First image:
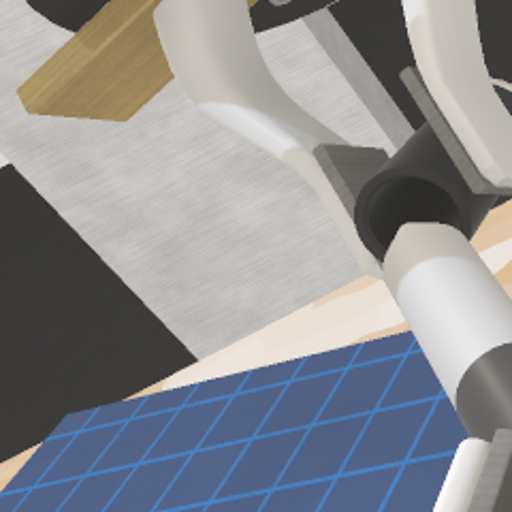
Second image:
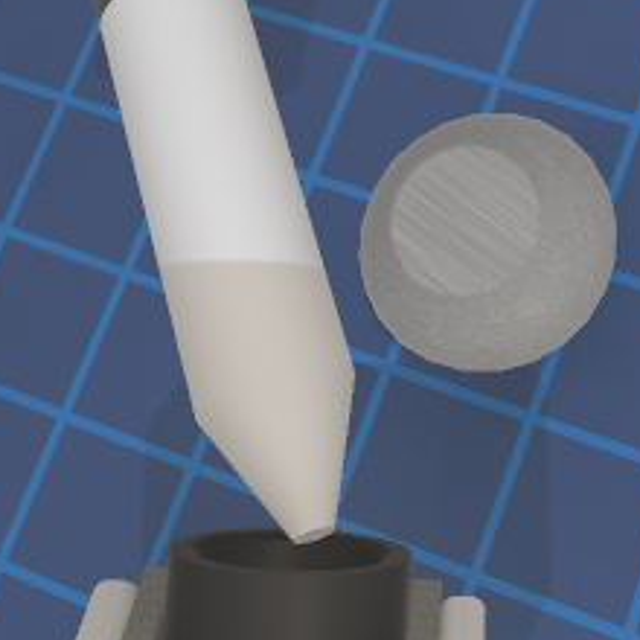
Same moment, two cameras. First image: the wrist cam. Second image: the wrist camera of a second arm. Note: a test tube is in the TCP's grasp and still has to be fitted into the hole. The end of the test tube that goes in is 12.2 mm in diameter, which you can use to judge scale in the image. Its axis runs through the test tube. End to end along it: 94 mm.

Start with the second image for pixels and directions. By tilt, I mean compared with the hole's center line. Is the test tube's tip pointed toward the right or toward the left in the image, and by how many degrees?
Toward the right, 19°

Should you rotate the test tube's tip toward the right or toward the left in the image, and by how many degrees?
Toward the left, 19°

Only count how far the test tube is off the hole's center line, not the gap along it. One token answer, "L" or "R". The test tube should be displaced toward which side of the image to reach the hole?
L

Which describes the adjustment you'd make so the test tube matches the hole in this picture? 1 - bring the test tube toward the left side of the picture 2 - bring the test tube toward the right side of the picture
1

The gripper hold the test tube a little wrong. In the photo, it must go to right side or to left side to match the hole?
Left side

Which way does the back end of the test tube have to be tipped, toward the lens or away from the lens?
Toward the lens

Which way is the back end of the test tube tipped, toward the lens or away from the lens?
Away from the lens

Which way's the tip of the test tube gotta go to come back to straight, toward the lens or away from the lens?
Away

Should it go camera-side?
Yes.

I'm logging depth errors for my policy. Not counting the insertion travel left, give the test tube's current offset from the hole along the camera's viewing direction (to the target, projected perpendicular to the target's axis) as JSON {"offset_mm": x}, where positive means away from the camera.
{"offset_mm": 0.7}
